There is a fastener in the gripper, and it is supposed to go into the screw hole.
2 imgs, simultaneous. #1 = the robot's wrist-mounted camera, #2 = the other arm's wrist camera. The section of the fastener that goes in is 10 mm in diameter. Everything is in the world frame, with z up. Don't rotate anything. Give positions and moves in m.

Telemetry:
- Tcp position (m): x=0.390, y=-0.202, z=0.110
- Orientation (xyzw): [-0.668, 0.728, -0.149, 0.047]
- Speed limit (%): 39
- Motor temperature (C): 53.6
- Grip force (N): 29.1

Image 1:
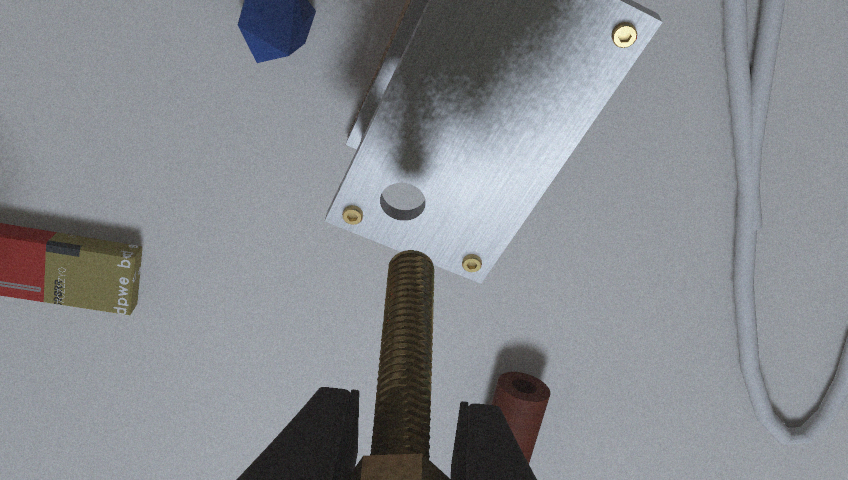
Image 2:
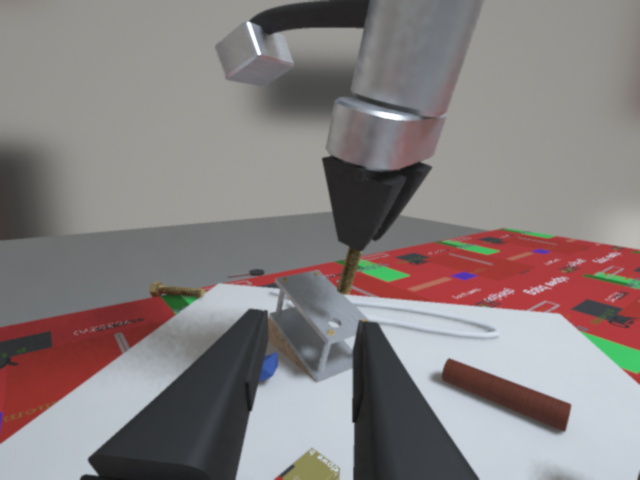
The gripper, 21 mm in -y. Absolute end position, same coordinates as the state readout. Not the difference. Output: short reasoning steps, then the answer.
Now at x=0.390, y=-0.202, z=0.110
Move by x=0.000, y=-0.021, z=0.000
x: 0.390 + 0.000 = 0.390
y: -0.202 - 0.021 = -0.223
z: 0.110 + 0.000 = 0.110
So: x=0.390, y=-0.223, z=0.110
